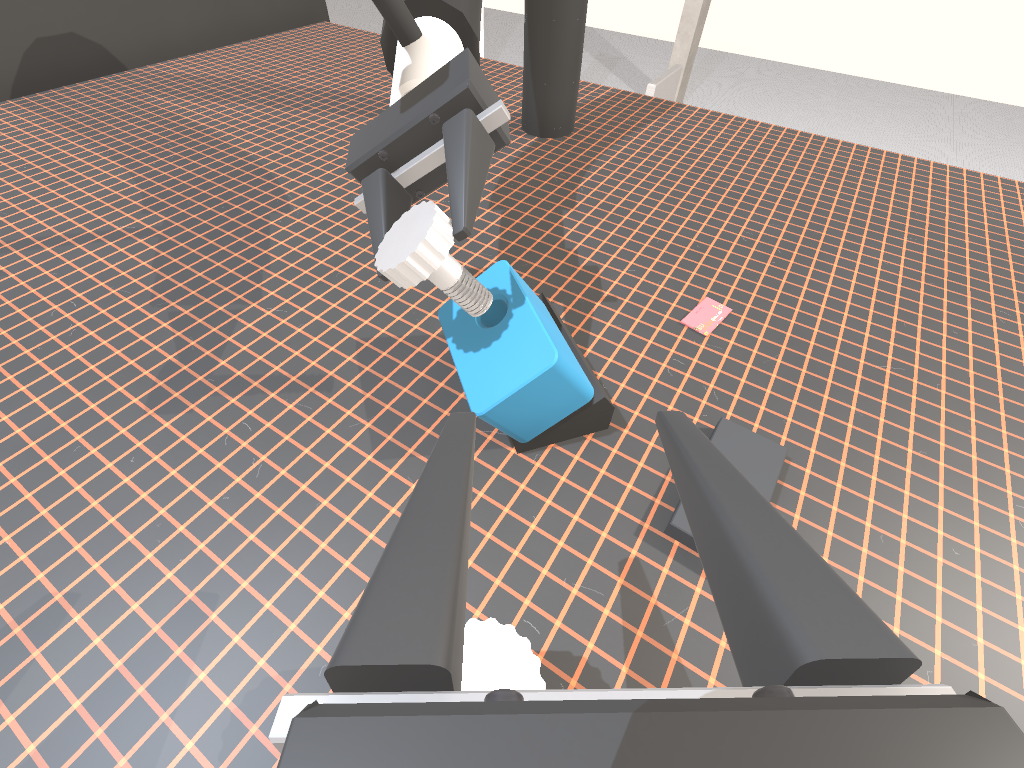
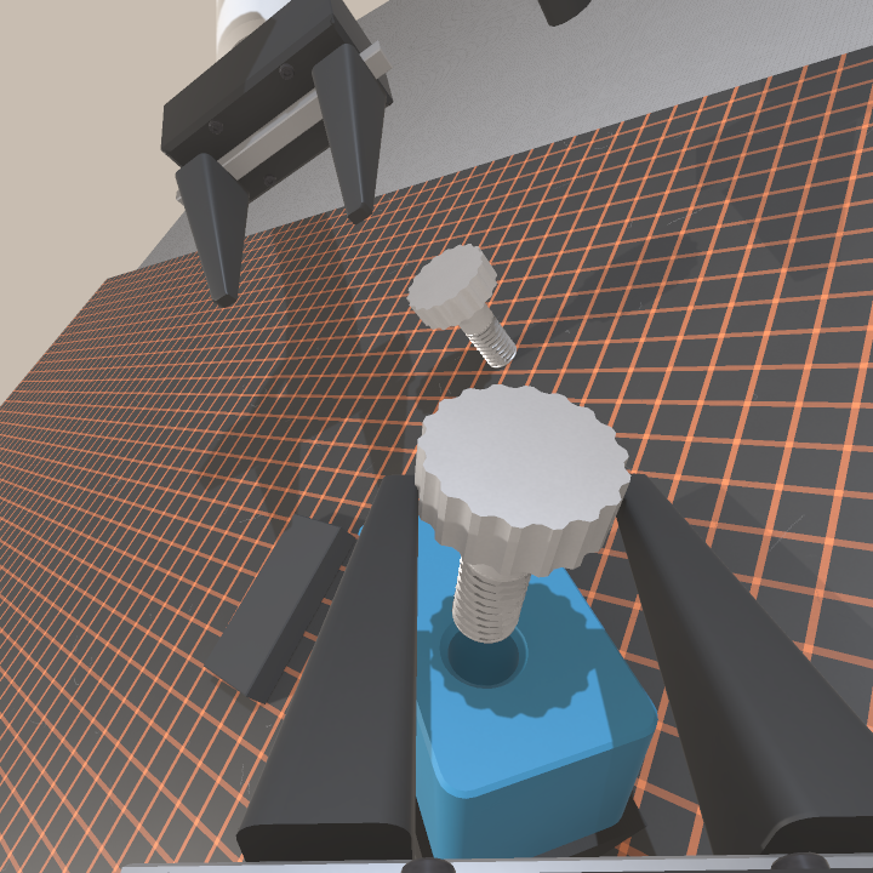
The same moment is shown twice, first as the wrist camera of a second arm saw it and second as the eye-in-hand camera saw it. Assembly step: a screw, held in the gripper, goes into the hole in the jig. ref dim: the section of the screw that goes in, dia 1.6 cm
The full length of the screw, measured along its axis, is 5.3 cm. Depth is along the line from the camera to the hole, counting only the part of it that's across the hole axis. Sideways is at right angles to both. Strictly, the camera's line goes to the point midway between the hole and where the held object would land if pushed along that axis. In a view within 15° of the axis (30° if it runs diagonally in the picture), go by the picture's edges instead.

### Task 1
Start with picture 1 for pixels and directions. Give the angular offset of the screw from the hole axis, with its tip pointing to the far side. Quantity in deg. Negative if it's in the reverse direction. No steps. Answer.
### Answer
-7
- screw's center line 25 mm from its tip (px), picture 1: (448, 275)
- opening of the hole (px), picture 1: (491, 311)

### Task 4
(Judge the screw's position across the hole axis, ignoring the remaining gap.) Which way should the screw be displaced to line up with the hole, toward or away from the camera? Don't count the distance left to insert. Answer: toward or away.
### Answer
away

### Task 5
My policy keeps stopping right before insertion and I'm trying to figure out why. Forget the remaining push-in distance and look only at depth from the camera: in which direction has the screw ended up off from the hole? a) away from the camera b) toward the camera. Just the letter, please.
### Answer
b
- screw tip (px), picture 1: (481, 304)
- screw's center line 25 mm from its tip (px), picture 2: (500, 547)
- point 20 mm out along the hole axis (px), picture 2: (487, 593)
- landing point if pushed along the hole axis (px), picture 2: (482, 640)
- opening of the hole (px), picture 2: (483, 648)
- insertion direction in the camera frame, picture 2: [0.00, 0.81, 0.59]
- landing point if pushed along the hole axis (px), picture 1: (491, 314)

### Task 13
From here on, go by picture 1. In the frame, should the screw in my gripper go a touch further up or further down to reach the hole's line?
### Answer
up

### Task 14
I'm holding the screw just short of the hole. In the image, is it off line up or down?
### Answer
down
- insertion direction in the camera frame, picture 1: [0.52, 0.40, 0.75]
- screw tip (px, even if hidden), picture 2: (484, 614)
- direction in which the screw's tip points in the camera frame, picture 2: [-0.08, 0.75, 0.66]
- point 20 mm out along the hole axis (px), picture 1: (469, 290)
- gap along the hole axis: 9.7 mm
